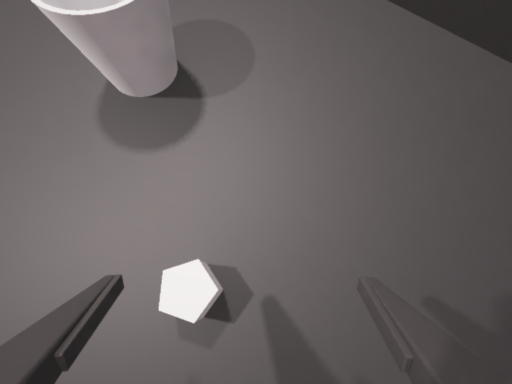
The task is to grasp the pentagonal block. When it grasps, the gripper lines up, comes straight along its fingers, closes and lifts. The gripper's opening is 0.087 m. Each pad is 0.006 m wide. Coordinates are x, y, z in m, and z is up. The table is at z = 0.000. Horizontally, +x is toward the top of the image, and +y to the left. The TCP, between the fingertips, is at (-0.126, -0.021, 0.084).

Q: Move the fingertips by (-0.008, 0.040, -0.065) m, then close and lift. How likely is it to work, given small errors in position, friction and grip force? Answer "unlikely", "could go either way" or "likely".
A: likely
